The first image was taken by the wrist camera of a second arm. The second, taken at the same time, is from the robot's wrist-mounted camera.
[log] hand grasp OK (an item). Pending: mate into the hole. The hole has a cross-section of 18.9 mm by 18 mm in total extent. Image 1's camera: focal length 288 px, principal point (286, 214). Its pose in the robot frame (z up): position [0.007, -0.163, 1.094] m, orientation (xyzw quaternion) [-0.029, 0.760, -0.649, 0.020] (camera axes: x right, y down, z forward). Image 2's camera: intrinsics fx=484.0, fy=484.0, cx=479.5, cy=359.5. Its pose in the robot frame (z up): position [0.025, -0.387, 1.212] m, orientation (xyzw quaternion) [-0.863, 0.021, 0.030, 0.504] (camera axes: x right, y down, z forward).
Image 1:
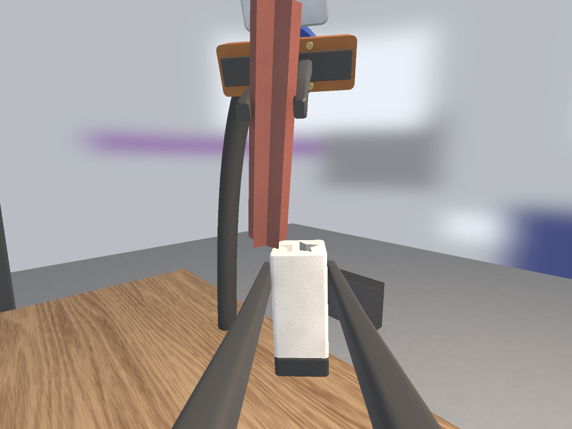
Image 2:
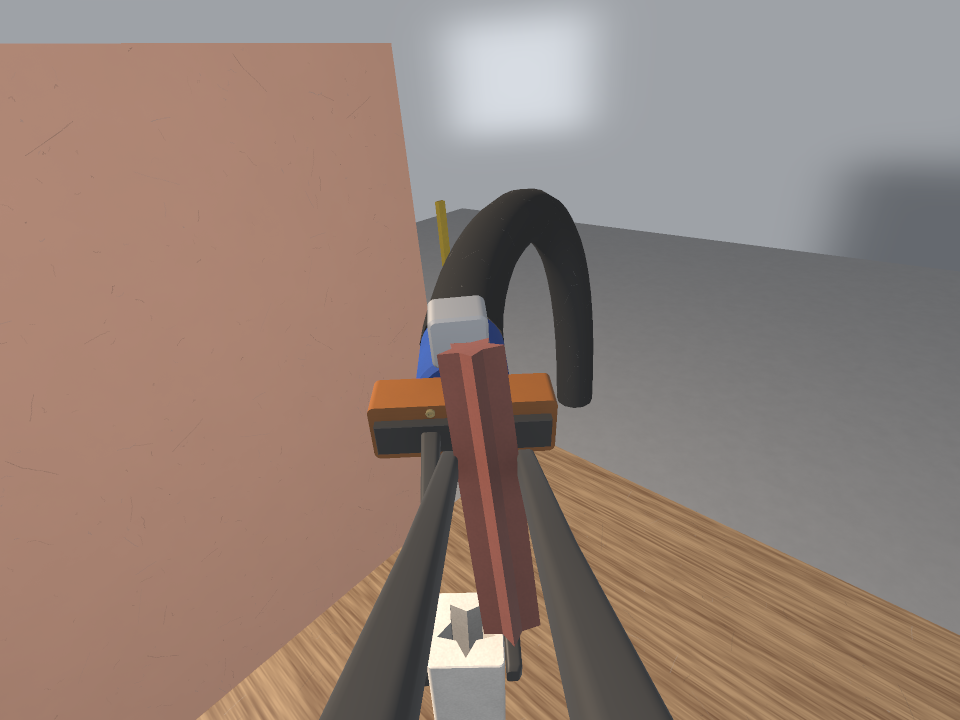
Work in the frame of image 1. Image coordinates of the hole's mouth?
(298, 246)
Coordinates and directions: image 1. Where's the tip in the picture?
(267, 240)
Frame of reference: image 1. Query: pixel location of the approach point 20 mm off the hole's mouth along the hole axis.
(297, 203)
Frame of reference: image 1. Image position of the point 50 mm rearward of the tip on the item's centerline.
(271, 128)
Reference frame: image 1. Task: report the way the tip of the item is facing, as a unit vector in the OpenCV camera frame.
[-0.06, 0.92, 0.38]
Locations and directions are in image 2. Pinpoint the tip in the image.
(511, 622)
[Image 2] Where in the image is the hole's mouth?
(466, 627)
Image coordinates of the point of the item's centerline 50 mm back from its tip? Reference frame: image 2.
(490, 485)
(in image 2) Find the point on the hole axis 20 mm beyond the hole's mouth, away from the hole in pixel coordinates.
(463, 587)
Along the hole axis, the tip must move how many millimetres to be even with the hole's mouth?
3.2 mm
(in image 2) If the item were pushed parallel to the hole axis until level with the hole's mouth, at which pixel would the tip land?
(511, 628)
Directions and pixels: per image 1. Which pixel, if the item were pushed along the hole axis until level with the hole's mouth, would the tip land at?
(267, 246)
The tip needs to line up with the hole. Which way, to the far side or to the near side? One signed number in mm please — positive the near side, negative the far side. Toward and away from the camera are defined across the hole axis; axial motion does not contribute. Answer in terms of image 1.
2.0
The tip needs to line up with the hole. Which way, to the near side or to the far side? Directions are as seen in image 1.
near side
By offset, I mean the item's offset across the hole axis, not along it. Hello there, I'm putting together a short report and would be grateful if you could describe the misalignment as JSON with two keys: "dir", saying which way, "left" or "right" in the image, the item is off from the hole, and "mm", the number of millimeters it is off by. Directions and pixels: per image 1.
{"dir": "left", "mm": 14.5}
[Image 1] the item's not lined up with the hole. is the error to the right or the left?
to the left
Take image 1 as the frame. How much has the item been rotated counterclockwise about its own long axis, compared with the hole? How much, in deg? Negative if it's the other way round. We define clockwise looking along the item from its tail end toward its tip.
4
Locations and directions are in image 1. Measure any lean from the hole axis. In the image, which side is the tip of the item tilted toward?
Left
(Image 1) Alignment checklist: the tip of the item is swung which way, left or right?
left
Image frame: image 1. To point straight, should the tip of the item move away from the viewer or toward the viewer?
toward
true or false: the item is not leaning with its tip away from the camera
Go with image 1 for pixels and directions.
false
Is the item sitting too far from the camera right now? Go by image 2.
No
